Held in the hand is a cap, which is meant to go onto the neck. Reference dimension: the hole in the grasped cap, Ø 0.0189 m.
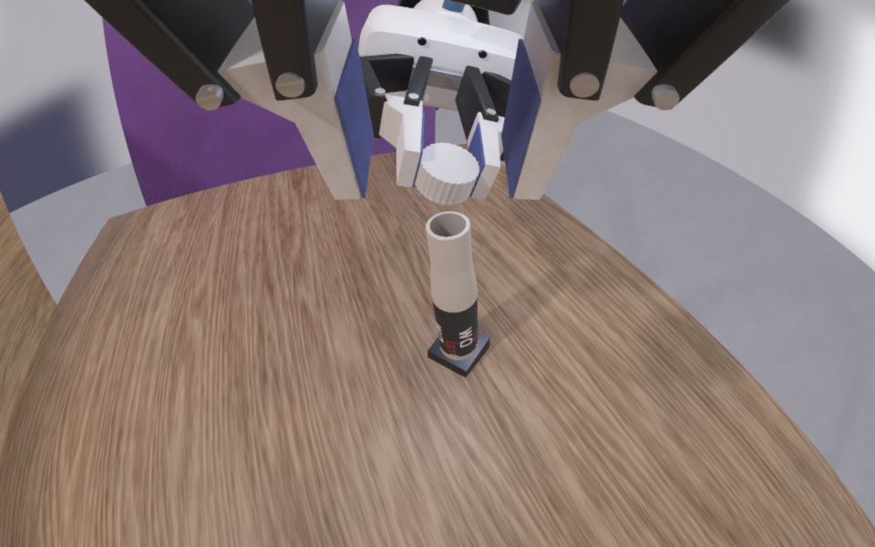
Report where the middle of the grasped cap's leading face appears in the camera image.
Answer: (443, 183)
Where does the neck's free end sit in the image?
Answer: (447, 224)
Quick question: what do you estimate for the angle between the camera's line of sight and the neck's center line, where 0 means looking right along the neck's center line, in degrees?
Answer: 51°
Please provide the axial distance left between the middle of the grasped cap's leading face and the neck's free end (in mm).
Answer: 4.7 mm
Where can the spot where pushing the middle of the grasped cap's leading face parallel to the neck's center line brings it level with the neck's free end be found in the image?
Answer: (443, 192)
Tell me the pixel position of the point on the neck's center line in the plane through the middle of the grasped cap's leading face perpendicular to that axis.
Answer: (446, 215)
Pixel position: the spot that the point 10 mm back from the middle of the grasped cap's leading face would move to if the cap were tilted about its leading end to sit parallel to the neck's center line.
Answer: (440, 163)
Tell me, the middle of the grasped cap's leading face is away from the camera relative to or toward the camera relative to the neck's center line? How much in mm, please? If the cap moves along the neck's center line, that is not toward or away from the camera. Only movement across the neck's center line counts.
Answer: Away, 22.4 mm
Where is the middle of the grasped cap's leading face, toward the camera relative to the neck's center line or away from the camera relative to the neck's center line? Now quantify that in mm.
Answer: Away, 22.4 mm
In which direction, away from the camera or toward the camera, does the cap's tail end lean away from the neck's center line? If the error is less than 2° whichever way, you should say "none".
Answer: Toward
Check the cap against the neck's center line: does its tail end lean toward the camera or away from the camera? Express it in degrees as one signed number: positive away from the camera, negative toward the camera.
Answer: -13
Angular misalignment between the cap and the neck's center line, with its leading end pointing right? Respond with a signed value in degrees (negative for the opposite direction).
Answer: -18
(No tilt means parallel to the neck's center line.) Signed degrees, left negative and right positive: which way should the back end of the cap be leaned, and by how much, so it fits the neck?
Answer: -18°
